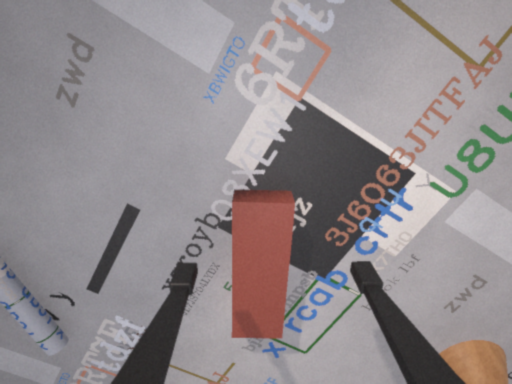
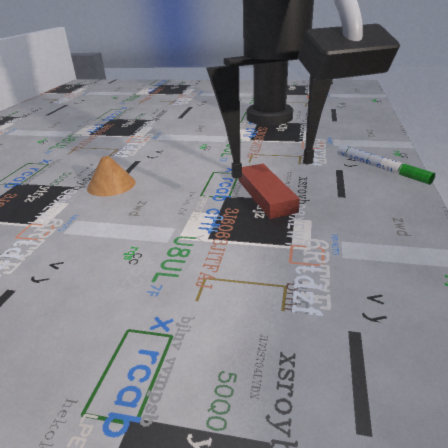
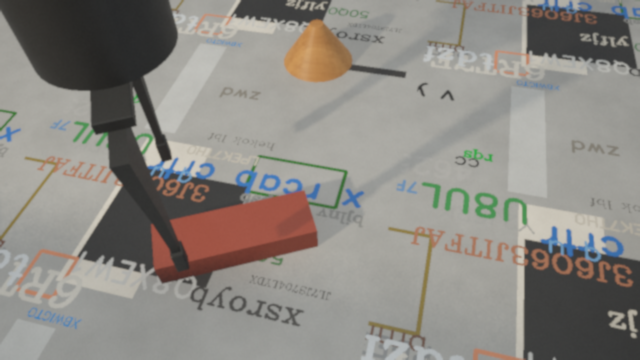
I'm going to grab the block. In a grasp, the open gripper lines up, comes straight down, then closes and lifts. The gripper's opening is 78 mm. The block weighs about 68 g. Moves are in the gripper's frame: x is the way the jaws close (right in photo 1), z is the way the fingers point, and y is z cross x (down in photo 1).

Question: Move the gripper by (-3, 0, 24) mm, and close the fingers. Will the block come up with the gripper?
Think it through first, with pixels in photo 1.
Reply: Open fingertips: (199, 242) and (331, 241)
Their height above the table: 25 mm
Way in: clear.
Between the pads: nothing. They close 6 mm short of it.
Answer: No
